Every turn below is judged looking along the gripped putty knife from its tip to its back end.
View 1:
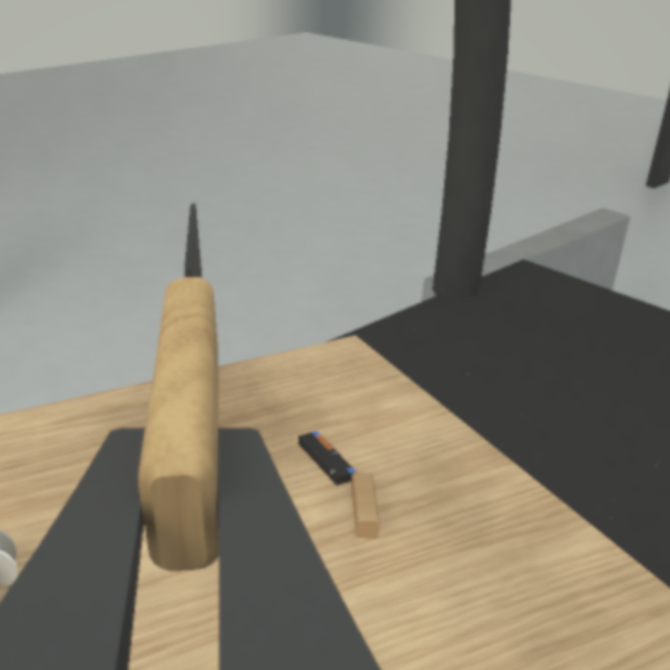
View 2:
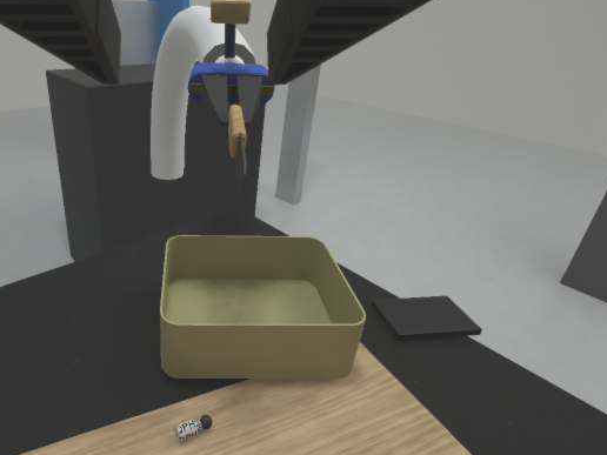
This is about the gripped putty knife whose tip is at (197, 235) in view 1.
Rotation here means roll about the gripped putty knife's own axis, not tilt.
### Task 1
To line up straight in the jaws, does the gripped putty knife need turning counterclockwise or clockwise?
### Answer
counterclockwise
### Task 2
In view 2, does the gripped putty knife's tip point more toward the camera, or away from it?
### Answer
toward
